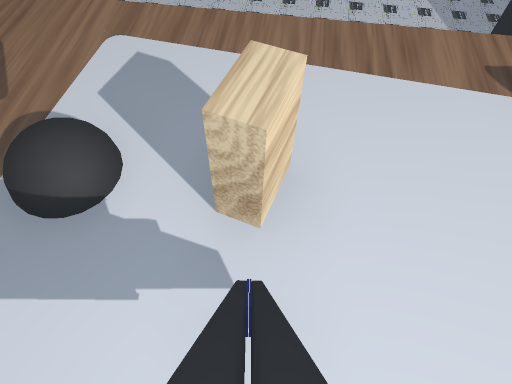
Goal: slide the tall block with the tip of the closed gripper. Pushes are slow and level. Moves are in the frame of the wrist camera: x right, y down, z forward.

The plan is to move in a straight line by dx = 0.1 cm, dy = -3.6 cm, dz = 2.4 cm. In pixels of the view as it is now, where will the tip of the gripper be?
[252, 201]

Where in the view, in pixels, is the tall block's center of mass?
[256, 143]

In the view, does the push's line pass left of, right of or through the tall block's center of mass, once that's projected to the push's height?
Through it

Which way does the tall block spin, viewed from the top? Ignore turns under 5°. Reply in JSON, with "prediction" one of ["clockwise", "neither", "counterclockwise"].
{"prediction": "neither"}

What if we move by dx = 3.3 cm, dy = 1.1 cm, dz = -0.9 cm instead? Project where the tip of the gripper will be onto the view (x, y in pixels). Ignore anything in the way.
[335, 329]

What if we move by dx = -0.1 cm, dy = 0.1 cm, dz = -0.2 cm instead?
[246, 297]
